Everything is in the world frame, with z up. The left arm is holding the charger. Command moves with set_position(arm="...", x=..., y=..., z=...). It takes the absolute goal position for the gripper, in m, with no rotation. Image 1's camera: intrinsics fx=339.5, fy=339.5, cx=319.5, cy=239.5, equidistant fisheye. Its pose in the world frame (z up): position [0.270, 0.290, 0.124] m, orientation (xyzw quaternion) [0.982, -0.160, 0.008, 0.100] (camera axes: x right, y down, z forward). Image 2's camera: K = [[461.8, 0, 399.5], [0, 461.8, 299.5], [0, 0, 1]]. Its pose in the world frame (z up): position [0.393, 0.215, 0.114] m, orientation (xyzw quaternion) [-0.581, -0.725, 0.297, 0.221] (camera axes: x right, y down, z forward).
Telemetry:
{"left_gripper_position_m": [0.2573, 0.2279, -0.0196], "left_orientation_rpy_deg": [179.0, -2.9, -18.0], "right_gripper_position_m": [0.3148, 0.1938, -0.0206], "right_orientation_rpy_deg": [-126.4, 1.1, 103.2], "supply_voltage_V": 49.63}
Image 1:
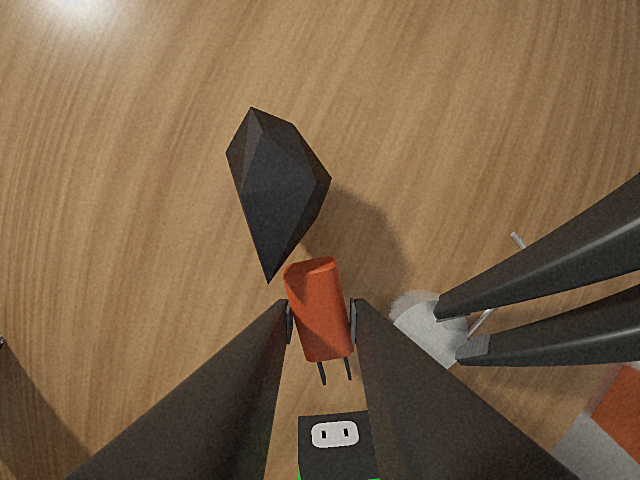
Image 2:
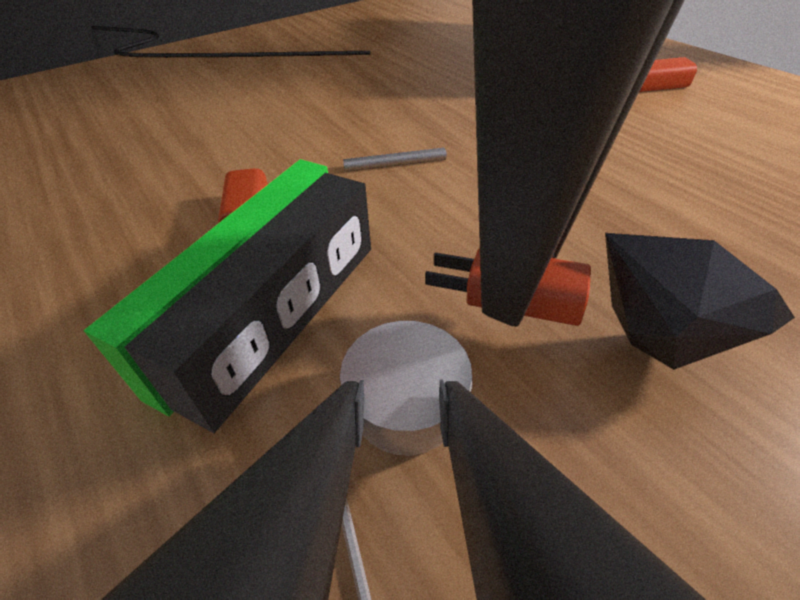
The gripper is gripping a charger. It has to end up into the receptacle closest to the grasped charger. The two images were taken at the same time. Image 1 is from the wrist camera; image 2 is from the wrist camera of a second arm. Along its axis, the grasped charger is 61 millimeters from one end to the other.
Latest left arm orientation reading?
[179.0, -2.9, -18.0]
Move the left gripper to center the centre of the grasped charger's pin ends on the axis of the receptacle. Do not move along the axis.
set_position(arm="left", x=0.2548, y=0.2285, z=-0.0256)
